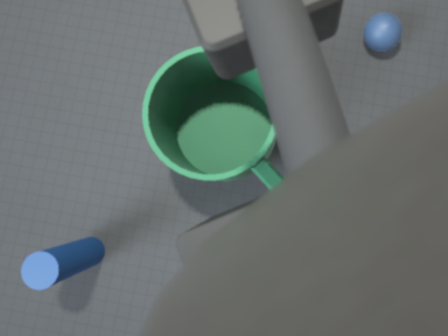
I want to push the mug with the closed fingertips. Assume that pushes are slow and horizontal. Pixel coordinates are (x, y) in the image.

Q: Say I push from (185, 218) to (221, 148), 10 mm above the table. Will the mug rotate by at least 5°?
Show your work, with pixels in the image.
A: In the image, it goes mostly up.
The center of mass is at (225, 129). Projected to the push's height, it's at (228, 132).
The push's line passes through the center of mass.
Pushing up, through the center of mass, slides it with almost no turn.
Answer: No.
